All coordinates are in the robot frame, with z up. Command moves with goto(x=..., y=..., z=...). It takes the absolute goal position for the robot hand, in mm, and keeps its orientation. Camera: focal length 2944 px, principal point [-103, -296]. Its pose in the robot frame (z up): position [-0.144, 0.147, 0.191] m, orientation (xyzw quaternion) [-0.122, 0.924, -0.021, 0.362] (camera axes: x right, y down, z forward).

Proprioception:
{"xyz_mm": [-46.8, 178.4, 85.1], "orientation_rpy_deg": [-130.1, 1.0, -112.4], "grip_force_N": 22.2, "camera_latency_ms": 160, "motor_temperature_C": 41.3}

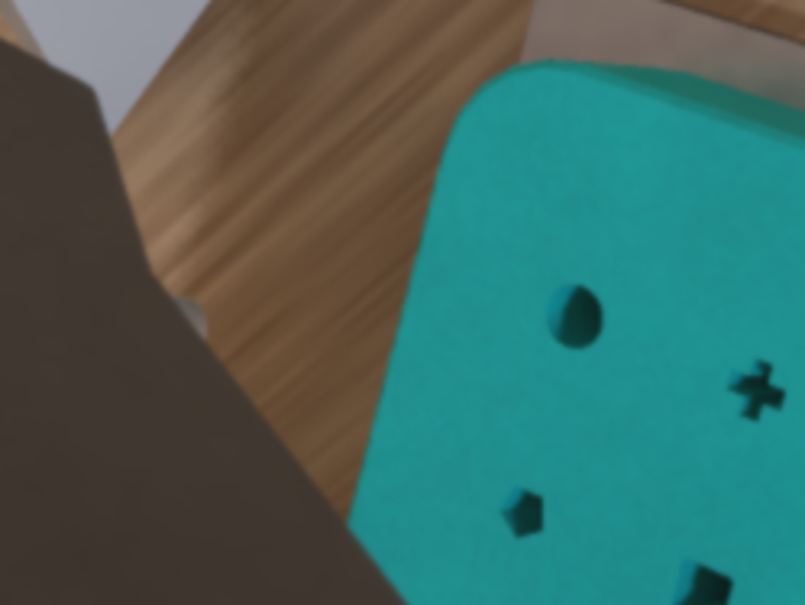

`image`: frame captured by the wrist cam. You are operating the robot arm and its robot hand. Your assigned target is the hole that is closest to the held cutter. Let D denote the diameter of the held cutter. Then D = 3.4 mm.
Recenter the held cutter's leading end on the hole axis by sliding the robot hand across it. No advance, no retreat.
goto(x=-47.8, y=178.2, z=85.1)

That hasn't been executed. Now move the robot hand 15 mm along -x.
goto(x=-61.8, y=178.4, z=85.1)
